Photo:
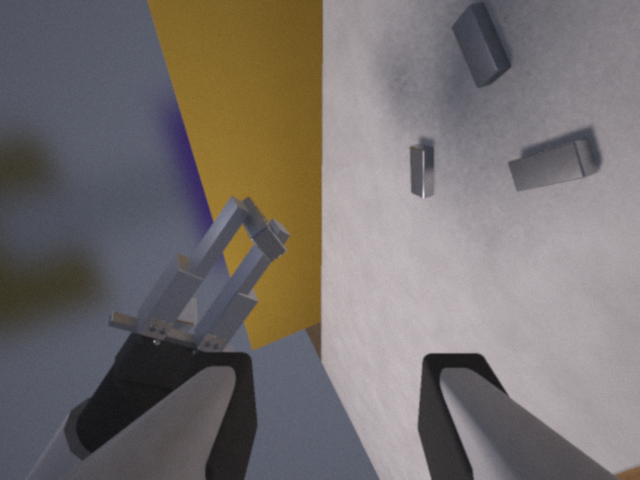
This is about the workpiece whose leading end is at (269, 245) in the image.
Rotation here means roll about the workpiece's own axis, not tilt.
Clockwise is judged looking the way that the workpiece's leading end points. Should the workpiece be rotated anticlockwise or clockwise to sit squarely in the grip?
clockwise
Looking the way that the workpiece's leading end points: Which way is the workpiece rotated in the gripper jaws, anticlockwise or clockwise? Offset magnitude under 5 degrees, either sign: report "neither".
anticlockwise
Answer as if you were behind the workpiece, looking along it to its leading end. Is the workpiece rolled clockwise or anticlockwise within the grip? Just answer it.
anticlockwise
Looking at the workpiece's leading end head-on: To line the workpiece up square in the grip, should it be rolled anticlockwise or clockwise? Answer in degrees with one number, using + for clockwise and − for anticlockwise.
-21
